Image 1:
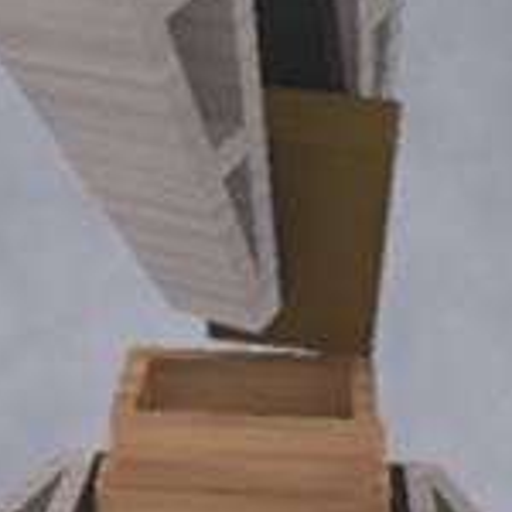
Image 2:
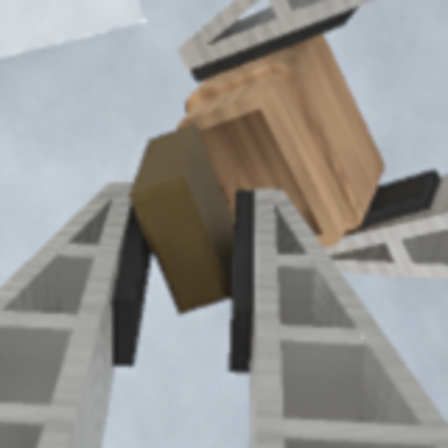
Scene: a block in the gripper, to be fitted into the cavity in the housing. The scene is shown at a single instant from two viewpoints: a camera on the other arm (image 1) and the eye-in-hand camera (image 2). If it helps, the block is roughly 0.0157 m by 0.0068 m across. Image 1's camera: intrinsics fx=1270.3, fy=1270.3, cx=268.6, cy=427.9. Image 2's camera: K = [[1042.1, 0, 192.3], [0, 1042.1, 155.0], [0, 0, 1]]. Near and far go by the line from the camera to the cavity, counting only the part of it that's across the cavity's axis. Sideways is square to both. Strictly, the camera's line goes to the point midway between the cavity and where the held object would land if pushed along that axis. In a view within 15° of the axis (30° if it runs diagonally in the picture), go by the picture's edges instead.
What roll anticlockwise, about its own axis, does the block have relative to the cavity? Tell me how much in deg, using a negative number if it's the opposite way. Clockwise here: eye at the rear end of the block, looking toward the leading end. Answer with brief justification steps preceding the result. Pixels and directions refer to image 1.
Across its leading end, its midline runs from (221, 321) to (366, 338)
Matched to the cavity, that would run from (220, 326) to (366, 333)
So it's rolled about 6° clockwise
So: -6
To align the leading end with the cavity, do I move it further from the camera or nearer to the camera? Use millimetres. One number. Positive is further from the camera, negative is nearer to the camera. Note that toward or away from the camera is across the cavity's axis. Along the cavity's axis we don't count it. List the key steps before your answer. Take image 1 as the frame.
Image 1: leading end at (293, 329), cavity at (247, 386)
Image 2: leading end at (193, 181), cavity at (258, 183)
Let g be the gap along the axis, d the offset away from image 1's camera, and s the offset to the right in image 1
s ≈ 4.2 mm
In image 1 it looks 5.6 mm out along the axis: 0.88 g + 0.47 d - 0.01 s = 5.6
In image 2 it looks -7.5 mm across the axis (right is positive): -0.53 d - 0.85 s = -7.5
Solving: g = 2.5 mm, d = 7.4 mm
So: -7.4
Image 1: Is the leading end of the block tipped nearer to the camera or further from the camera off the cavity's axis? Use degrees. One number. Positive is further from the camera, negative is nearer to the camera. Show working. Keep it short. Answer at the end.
If it were straight, the block would be seen about 64° from end-on
It's seen about 45° from end-on
Its rear end leans 64 - 45 = 19° nearer to the camera, so its leading end points further from the camera
So: 19
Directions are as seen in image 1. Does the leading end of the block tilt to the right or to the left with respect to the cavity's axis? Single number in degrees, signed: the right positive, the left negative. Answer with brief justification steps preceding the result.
Leading end at (293, 329)
20 mm back along its center line: (301, 163)
If it were straight, that would be at (301, 126)
The difference has a component of 0.1 px to the left
At about 11.54 px/mm, that's 0.1 / 11.54 = 0.0 mm
Its rear end leans asin(0.0 / 20) = 0° that way
So: 0
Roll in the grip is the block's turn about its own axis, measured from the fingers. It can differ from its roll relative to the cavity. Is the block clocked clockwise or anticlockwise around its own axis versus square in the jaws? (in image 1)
anticlockwise
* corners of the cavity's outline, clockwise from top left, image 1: (148, 356), (352, 364), (354, 419), (134, 410)
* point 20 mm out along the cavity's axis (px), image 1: (250, 178)
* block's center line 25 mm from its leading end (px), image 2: (181, 248)
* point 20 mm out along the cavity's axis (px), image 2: (209, 255)
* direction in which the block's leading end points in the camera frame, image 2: [0.05, -0.28, 0.96]
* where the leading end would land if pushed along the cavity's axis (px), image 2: (198, 174)
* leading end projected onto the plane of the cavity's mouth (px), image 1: (292, 351)
